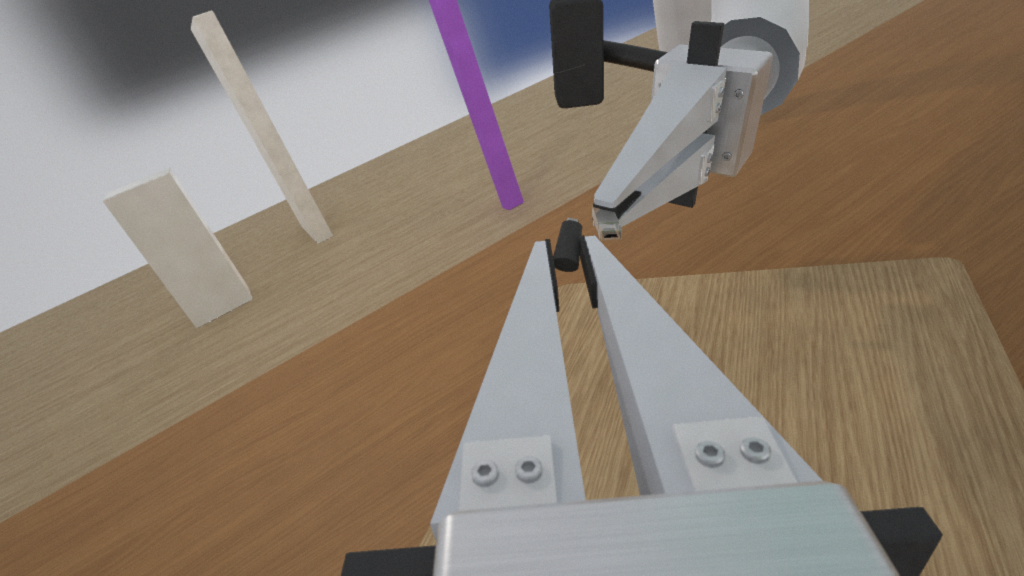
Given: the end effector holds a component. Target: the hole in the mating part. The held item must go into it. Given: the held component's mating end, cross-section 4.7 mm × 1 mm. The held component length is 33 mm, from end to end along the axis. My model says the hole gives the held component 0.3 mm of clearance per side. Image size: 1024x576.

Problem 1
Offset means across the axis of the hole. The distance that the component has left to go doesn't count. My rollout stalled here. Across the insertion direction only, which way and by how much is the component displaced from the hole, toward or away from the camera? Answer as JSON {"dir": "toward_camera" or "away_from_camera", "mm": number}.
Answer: {"dir": "toward_camera", "mm": 12.3}
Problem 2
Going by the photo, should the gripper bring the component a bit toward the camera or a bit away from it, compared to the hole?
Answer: A bit away from the camera, 12.3 mm.
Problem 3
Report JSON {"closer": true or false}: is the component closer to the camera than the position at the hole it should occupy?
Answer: {"closer": true}
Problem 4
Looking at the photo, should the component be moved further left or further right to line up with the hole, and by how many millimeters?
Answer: Further right, 11.9 mm
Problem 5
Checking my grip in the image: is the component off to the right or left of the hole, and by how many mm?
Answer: Left, 11.9 mm
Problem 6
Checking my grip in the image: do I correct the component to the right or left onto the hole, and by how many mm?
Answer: Right, 11.9 mm
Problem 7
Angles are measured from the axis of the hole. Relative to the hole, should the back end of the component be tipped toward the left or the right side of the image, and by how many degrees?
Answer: Toward the right side, 10 degrees
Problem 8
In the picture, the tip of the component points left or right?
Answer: right
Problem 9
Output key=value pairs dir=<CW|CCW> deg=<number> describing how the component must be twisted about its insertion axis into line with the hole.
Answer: dir=CCW deg=9
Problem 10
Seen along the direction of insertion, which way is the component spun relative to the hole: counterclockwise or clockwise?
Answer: It's spun clockwise.
